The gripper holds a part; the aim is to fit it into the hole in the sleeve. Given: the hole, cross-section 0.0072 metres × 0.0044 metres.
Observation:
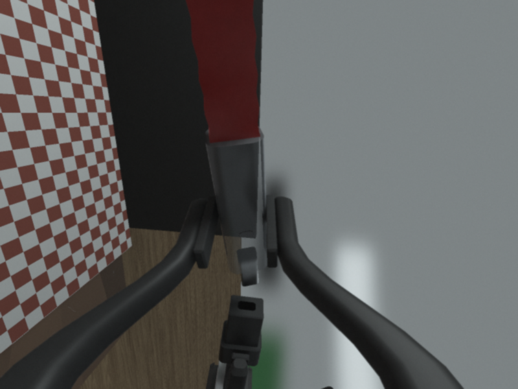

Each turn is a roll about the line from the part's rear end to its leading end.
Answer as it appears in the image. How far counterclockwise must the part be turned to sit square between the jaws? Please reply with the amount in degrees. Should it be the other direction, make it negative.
-12
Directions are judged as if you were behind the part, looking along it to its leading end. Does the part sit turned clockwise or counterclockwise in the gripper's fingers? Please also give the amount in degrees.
12 deg counterclockwise
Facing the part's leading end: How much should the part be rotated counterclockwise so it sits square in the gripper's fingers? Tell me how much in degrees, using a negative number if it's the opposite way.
+12
